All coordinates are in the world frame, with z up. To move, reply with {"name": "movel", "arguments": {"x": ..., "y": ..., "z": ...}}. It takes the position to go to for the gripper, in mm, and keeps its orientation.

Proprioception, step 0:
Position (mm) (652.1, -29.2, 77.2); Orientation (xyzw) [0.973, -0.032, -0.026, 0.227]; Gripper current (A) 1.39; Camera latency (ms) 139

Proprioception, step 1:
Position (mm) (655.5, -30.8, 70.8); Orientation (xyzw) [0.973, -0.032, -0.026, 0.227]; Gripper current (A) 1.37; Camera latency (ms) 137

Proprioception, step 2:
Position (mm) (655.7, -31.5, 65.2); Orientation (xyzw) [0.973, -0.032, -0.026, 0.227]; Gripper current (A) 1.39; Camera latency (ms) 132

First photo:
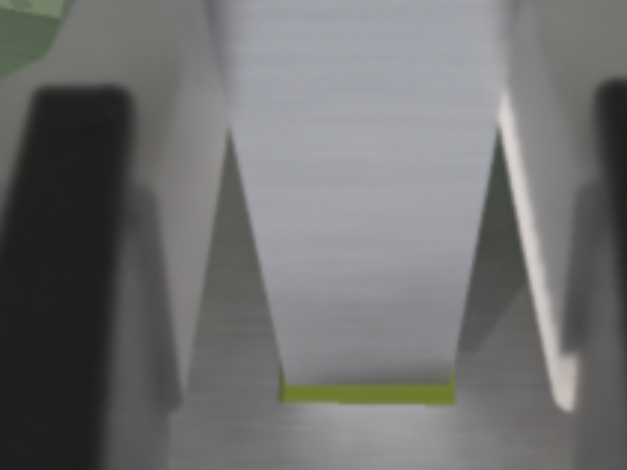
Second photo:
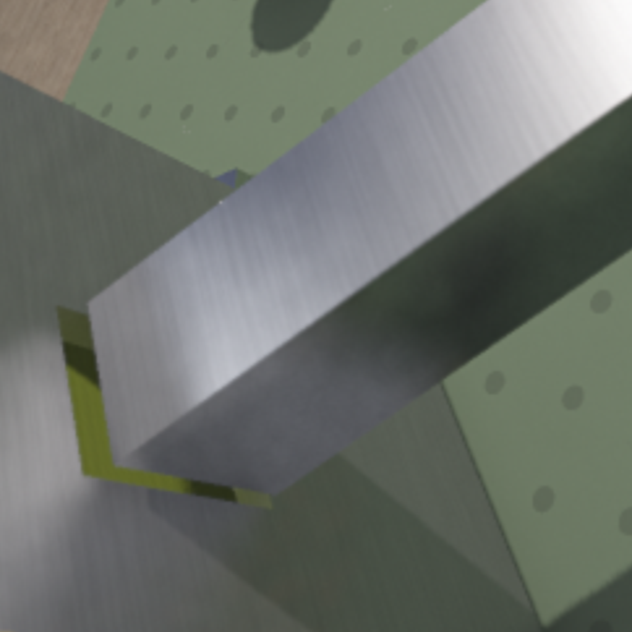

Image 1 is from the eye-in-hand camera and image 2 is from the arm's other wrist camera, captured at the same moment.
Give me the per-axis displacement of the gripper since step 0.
(3.6, -2.3, -12.0)
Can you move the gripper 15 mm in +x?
{"name": "movel", "arguments": {"x": 670.7, "y": -31.5, "z": 65.2}}
